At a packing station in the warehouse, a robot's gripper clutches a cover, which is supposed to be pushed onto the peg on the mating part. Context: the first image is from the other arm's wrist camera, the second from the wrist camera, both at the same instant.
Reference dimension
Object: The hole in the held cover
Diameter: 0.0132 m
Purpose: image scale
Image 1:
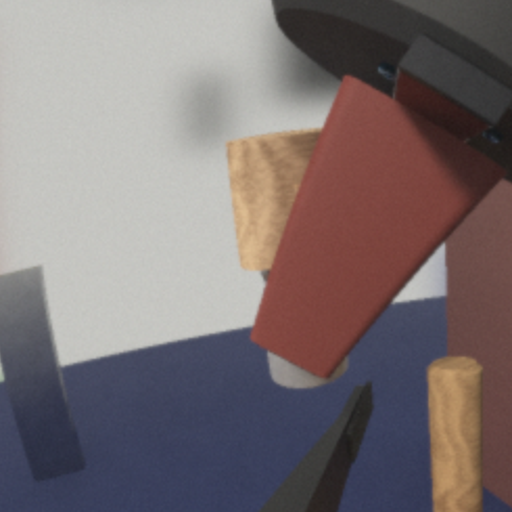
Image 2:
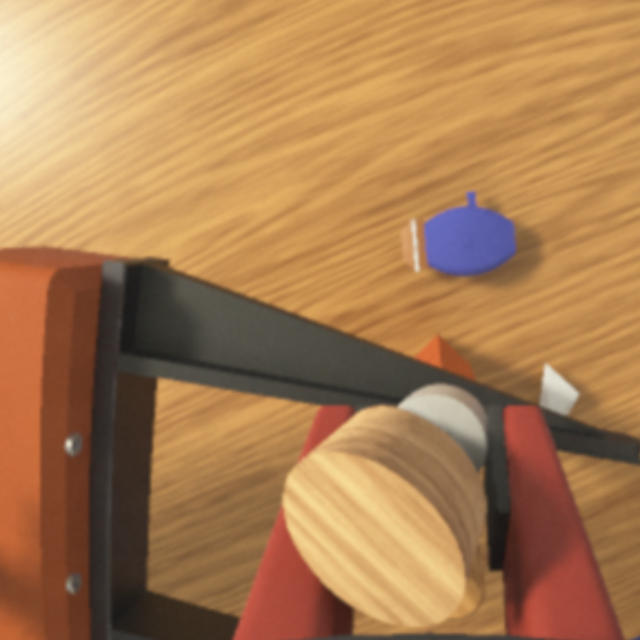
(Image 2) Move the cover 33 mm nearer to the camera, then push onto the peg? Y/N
No. That move goes the wrong way. Tilt the cover's back end 10° to the right, pivoting on its leading end. Move the cover 33 mm further from the camera. Then push it straight on.
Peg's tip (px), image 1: x=454, y=362
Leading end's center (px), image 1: x=309, y=369
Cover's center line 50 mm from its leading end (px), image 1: x=285, y=141
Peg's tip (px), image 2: x=454, y=595
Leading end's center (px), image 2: x=442, y=433
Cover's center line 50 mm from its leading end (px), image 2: x=376, y=537
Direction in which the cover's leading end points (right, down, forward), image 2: [0.17, -0.20, 0.96]
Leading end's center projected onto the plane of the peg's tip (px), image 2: x=442, y=430
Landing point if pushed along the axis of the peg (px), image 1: x=310, y=376

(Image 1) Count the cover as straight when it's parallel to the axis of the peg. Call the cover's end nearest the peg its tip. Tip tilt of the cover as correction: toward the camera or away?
As correction, the tip should be tilted 10° toward the camera.

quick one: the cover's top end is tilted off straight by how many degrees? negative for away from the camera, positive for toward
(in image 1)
+10°
